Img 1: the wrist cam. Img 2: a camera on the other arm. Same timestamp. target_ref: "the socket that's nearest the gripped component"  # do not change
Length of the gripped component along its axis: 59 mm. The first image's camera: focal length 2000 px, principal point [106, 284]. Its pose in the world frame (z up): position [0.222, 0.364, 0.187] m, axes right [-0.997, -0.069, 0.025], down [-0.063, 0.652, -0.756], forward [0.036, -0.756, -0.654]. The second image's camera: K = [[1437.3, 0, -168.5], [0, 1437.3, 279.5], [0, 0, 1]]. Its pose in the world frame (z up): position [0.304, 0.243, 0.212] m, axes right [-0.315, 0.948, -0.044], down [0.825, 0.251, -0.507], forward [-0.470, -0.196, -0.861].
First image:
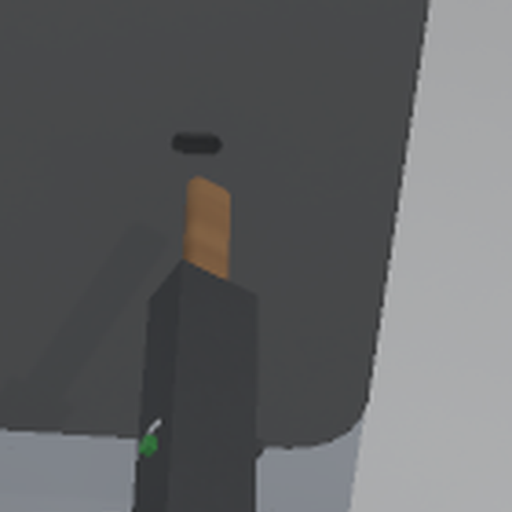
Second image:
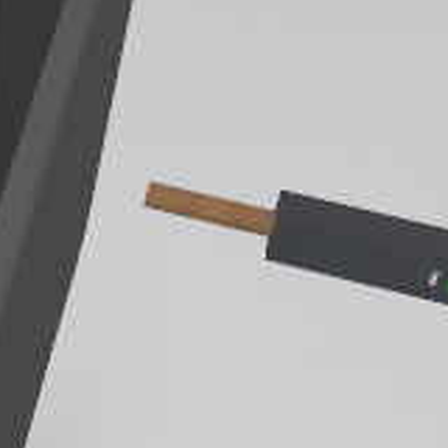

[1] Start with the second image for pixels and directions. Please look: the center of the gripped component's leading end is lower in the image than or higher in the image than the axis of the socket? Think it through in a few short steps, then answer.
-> Tip at [146, 193], socket at [83, 188]
Gap along the axis ≈ 6.1 mm
Pushed straight in, it lands at [86, 179]
Its miss has a component of 10.0 px up in the image
Scale that way ≈ 10.03 px/mm
Offset = 10.0 / 10.03 = 1.0 mm
=> Higher
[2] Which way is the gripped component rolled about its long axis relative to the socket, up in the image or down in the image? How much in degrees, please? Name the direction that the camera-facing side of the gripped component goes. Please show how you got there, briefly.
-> Across its tip, its midline runs from [144, 201] to [148, 185]
Matched to the socket, that would run from [145, 198] to [147, 188]
So it's rolled about 29° up in the image
=> Up, 29°
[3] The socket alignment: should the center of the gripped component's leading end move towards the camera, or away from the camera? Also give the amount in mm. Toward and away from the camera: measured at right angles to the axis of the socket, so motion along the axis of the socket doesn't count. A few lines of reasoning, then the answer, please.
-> The second image: tip at [146, 193], socket at [83, 188]
The first image: tip at [208, 191], socket at [196, 144]
Let g be the gap along the axis, d the offset away from the second image's camera, and s the offset downward in the second image
s ≈ -1.0 mm
In the second image it looks 6.1 mm out along the axis: 1.0 g + 0.05 d = 6.1
In the first image it looks 3.6 mm out along the axis: 0.6 g + 0.66 d + 0.45 s = 3.6
Solving: g = 6.1 mm, d = 0.6 mm
=> Towards, 0.6 mm
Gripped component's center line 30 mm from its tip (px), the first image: [195, 471]
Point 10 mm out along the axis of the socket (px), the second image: [183, 212]
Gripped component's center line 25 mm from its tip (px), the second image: [403, 255]
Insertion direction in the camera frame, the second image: [-0.95, -0.25, 0.20]
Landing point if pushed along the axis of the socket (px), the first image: [211, 144]
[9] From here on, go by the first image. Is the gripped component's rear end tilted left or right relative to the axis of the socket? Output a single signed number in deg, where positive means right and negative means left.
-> 0
